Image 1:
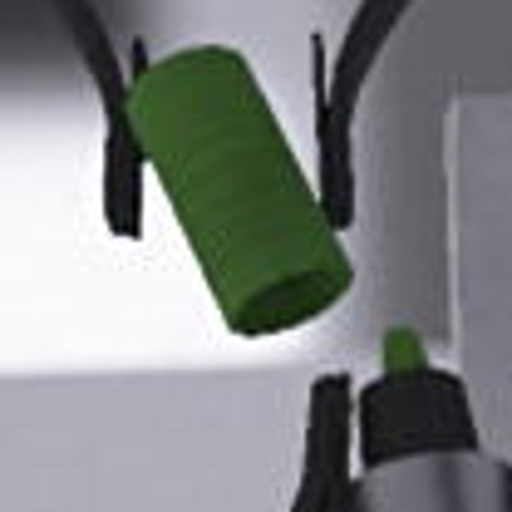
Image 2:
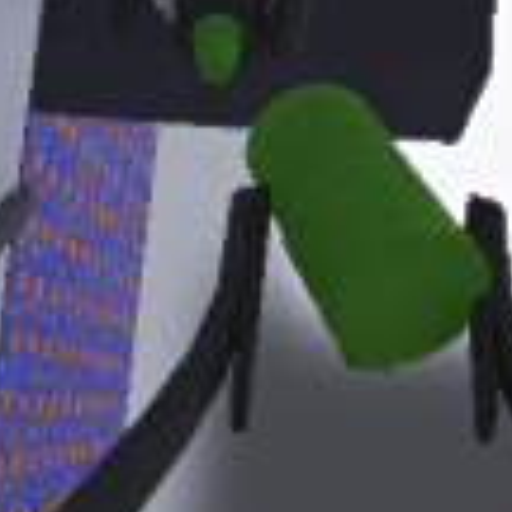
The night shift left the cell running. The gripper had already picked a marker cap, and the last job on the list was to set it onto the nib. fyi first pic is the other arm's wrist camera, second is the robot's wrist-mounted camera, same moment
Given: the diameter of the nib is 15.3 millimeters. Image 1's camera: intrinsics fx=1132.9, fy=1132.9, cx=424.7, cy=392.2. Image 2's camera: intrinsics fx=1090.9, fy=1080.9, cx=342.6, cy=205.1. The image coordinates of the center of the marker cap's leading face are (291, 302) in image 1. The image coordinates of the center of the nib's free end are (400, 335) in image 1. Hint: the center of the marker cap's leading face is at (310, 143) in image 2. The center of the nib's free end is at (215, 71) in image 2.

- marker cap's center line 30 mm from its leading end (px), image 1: (207, 128)
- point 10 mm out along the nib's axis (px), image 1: (390, 273)
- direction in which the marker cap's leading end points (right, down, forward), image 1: [0.44, 0.86, -0.28]
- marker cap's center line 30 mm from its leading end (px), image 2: (391, 266)
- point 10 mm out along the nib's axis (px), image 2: (212, 115)
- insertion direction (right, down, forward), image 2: [-0.04, -0.69, 0.72]
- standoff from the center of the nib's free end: 10.3 mm
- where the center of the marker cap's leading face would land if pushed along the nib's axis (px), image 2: (309, 98)
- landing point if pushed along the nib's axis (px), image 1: (298, 366)
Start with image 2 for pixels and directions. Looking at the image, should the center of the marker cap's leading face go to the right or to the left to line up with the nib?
left
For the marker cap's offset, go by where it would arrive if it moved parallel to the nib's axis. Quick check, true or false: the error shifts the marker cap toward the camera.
False
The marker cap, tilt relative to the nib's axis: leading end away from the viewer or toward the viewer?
away
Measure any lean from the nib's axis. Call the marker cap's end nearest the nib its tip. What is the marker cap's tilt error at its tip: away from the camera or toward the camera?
The tip is off by 10° away from the camera.
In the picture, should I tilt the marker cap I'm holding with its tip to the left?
No
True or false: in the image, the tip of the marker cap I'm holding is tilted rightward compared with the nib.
False
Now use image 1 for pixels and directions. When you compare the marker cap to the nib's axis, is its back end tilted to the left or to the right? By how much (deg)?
left, 17°
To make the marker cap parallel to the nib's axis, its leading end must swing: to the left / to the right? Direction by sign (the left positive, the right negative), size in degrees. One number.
17
